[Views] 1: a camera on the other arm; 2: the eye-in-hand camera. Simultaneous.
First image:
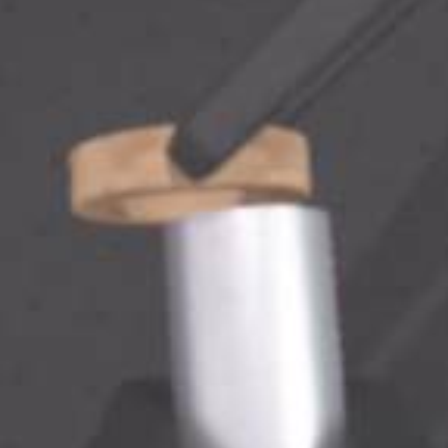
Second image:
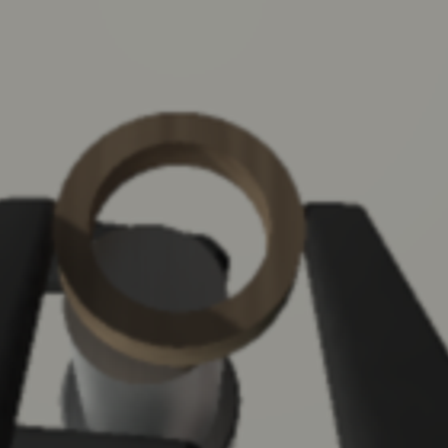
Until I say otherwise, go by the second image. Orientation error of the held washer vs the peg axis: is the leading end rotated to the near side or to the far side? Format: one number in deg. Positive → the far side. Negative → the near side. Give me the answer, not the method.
0

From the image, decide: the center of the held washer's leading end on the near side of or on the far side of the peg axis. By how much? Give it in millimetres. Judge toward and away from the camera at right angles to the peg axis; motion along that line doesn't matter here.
far side, 5.0 mm

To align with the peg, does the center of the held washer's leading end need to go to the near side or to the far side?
near side

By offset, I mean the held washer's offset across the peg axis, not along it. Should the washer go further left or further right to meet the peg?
left

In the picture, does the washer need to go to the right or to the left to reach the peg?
It needs to go to the left.
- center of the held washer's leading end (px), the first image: [192, 205]
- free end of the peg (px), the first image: [246, 221]
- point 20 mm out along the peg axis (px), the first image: [233, 34]
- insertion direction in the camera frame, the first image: [0.07, 0.98, -0.19]
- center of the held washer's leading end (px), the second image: [179, 245]
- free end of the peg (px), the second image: [145, 301]
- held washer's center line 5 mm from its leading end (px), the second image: [179, 226]
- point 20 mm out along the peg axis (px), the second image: [142, 224]
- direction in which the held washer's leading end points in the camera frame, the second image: [-0.01, 0.54, 0.84]
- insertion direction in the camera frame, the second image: [-0.01, 0.54, 0.84]
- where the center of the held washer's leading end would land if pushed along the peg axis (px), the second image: [178, 254]
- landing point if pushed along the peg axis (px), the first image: [193, 228]

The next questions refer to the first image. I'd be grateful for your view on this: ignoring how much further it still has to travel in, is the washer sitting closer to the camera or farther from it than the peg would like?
farther
